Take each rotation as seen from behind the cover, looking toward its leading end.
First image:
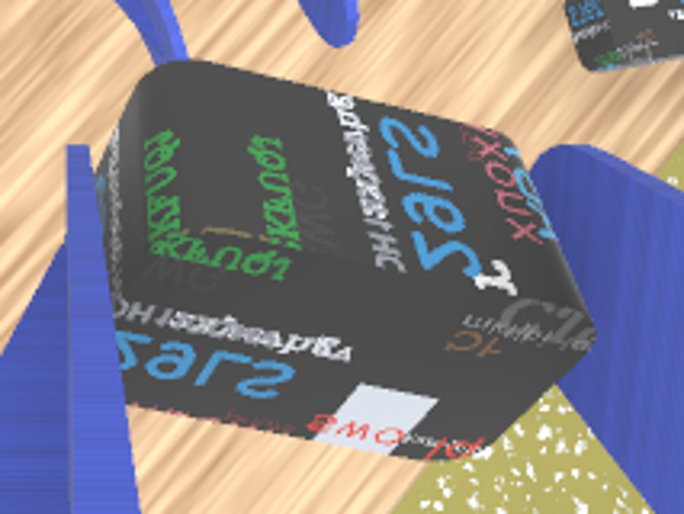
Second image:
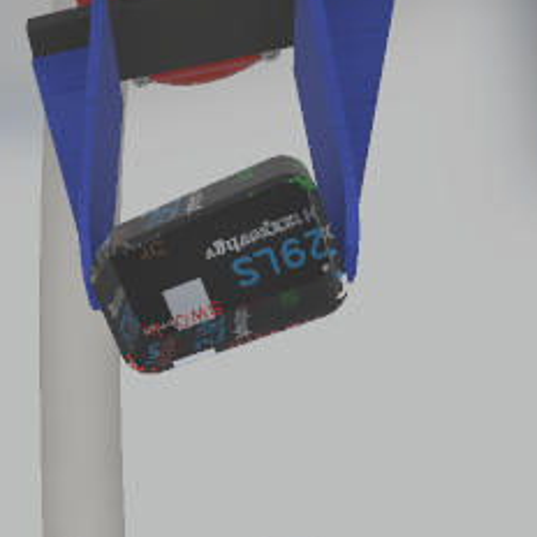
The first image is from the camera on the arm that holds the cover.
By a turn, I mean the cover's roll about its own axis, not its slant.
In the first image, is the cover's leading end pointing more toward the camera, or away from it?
Away

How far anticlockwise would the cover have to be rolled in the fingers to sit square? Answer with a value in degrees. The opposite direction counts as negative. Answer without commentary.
16

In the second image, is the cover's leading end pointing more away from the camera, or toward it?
Toward
